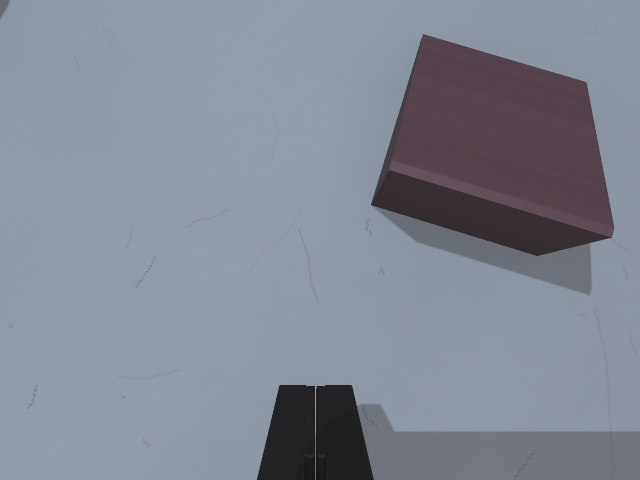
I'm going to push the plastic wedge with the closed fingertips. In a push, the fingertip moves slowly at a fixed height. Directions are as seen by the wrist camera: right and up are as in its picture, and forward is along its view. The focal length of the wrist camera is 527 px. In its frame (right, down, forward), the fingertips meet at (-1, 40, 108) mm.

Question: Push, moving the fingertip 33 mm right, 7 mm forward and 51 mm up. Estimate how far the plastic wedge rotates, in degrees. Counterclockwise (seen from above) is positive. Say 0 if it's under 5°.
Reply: 0

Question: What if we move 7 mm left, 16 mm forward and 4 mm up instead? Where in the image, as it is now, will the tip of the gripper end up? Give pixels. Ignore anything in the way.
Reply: (287, 393)

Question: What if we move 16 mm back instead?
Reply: (314, 467)

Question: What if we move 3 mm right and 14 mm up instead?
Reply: (329, 367)
